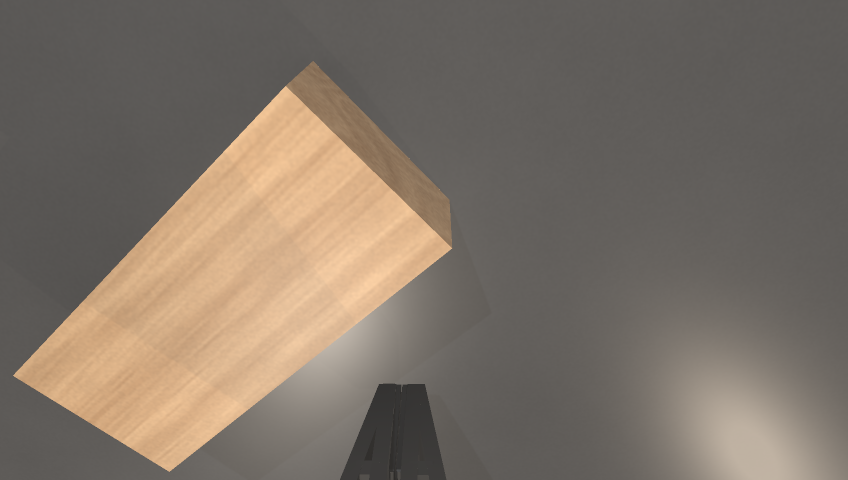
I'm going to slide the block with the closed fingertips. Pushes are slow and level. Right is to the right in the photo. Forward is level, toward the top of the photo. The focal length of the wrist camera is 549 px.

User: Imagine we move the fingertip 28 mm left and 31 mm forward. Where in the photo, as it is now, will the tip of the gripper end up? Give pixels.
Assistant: (260, 297)

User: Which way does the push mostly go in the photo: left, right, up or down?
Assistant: left

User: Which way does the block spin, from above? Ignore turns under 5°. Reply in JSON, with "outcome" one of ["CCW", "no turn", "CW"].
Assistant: {"outcome": "no turn"}

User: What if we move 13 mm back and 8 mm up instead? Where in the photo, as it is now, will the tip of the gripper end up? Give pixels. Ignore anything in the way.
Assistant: (402, 478)
